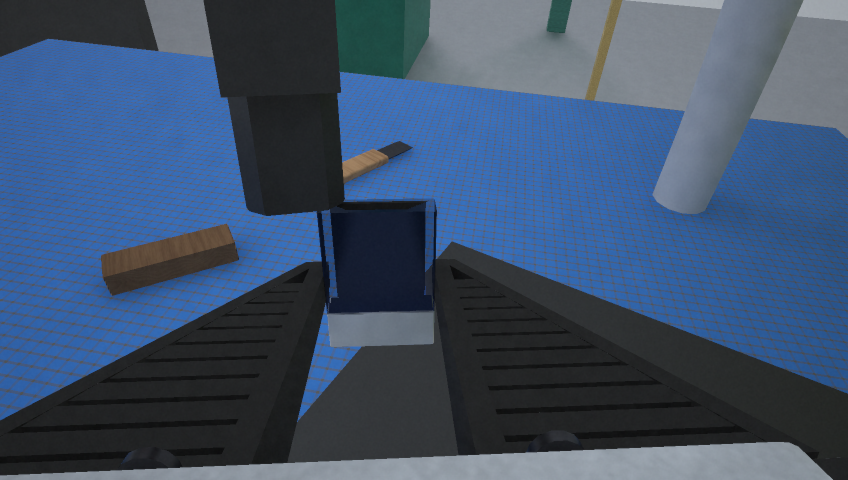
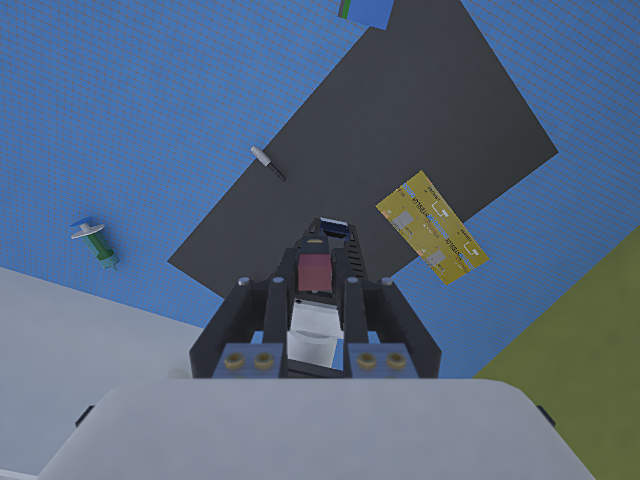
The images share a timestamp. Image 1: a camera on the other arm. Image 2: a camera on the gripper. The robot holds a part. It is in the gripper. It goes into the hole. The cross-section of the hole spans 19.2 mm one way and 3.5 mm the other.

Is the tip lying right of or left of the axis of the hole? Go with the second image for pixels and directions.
Left
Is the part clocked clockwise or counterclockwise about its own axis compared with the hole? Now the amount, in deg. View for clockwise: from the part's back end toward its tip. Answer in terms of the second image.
11.4° counterclockwise
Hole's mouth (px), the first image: (377, 205)
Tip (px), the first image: (297, 210)
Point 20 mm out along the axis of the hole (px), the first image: (373, 102)
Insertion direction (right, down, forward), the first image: [-0.01, 0.89, 0.46]
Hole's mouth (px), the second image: (335, 235)
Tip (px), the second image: (314, 237)
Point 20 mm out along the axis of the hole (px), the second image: (336, 243)
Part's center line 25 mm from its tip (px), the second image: (314, 249)
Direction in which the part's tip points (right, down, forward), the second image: [0.00, -0.31, 0.95]
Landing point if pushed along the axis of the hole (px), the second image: (314, 237)
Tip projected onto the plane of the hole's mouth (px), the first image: (298, 216)
